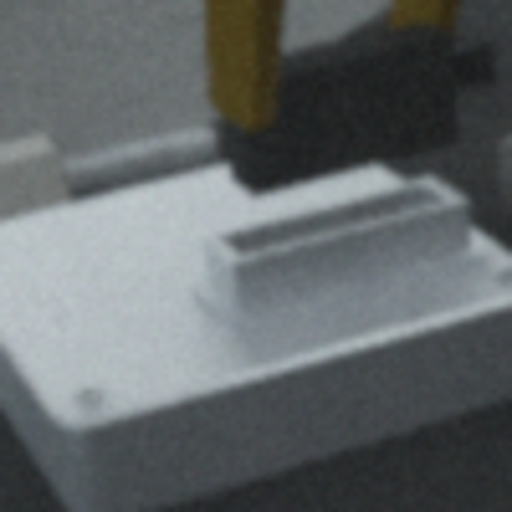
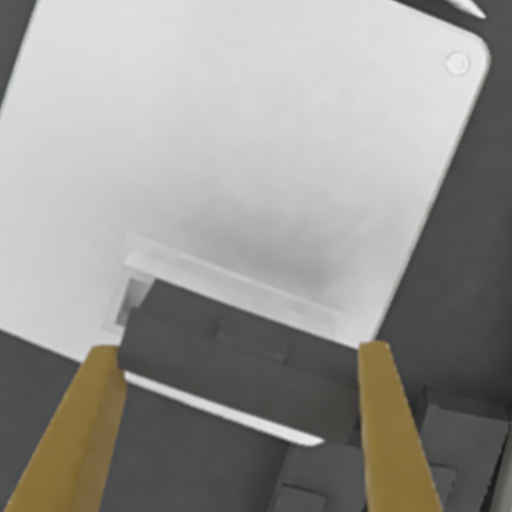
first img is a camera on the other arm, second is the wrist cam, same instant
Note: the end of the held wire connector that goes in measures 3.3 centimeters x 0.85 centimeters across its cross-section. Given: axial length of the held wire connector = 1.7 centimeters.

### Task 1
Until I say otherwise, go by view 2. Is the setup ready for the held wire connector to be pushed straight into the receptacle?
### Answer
Not yet. Move the held wire connector 0.0048 m to the left and 0.0037 m further from the camera. Then push it straight in.
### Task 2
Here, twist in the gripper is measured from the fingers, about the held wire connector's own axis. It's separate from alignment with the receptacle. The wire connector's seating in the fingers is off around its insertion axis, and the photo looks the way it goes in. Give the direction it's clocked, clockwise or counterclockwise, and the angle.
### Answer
clockwise, 22°
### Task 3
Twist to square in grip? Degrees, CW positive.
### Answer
-22°
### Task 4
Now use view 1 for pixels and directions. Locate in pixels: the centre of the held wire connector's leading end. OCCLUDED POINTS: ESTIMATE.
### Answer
(345, 162)
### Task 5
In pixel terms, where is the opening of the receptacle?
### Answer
(335, 218)
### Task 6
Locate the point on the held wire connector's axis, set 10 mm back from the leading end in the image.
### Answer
(339, 98)
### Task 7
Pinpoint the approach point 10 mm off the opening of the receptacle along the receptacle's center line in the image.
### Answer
(328, 153)
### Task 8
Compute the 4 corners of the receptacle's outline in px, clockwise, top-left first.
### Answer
(217, 236), (424, 182), (450, 200), (239, 256)
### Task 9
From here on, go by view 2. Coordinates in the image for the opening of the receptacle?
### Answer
(217, 337)
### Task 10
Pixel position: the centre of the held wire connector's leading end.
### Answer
(248, 337)
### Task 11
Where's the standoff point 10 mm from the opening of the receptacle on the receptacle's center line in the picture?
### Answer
(210, 360)
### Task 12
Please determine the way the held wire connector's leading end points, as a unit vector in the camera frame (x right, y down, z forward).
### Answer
[-0.01, -0.17, 0.99]
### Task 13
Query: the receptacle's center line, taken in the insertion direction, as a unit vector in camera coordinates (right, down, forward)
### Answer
[-0.02, -0.16, 0.99]
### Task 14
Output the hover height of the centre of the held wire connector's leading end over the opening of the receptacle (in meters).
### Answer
0.0062 m
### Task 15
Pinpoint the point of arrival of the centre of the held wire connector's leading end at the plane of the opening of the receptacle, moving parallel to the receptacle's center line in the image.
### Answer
(251, 323)
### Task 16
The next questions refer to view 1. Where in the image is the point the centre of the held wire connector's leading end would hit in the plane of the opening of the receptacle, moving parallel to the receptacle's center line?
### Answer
(349, 202)
